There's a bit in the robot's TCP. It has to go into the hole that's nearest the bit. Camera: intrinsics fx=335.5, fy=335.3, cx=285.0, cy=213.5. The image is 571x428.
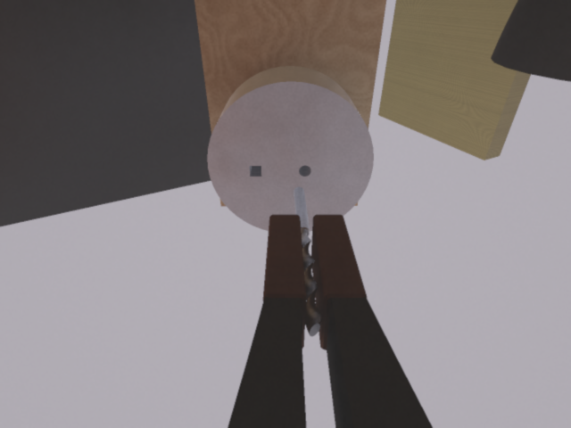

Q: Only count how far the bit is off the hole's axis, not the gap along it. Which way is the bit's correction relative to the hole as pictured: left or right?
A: Right
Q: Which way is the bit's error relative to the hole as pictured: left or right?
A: Left
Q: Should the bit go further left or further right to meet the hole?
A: right
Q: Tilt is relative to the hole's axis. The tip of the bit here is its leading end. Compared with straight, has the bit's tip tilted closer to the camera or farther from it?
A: Farther from the camera.
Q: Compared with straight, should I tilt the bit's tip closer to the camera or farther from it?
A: Closer to the camera.
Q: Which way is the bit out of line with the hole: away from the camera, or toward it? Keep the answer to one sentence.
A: It is out of line away from the camera.
